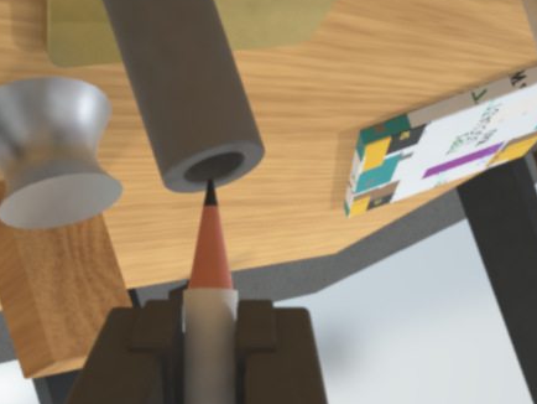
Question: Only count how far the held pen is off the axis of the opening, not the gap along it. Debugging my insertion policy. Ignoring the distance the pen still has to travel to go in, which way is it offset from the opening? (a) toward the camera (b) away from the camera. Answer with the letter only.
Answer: b
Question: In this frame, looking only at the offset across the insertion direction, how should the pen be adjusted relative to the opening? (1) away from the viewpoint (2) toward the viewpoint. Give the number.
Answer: 2
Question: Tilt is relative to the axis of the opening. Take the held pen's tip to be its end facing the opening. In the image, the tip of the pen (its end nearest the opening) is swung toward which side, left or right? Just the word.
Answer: right
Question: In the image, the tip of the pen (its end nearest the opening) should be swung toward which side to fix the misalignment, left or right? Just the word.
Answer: left
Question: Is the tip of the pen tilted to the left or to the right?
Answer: The tip is tilted to the right.
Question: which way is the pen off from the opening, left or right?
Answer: left
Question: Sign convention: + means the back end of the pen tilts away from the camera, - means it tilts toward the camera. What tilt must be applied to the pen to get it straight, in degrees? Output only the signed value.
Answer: -2
